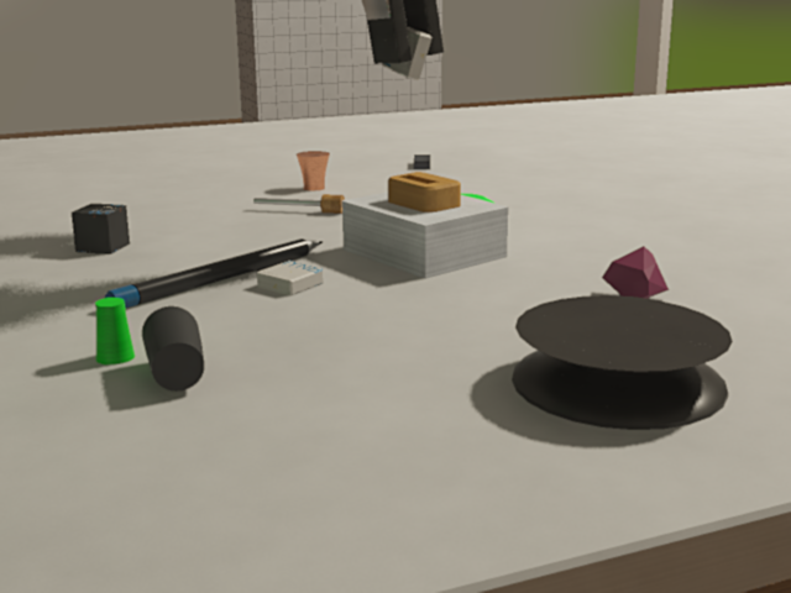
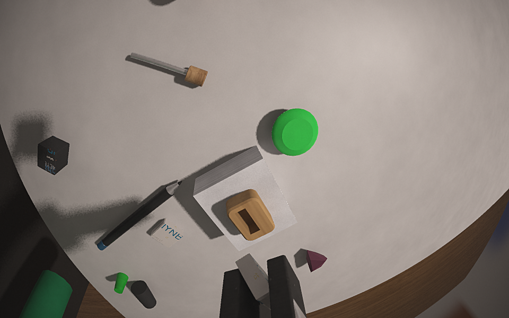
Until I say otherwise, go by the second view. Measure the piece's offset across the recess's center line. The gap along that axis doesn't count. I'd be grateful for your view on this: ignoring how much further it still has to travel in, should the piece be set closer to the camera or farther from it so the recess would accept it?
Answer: farther
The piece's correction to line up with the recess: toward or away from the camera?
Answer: Away
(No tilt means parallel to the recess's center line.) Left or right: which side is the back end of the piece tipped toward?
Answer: Right
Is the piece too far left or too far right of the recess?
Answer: left
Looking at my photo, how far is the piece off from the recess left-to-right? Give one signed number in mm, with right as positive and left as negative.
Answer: -4.3 mm
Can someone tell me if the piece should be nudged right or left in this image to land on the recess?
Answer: It should be nudged right.
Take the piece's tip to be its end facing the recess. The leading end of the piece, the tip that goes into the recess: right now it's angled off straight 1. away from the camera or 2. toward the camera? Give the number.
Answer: 2
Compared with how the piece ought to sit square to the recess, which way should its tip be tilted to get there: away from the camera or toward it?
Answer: Away from the camera
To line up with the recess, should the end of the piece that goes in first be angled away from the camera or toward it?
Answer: away
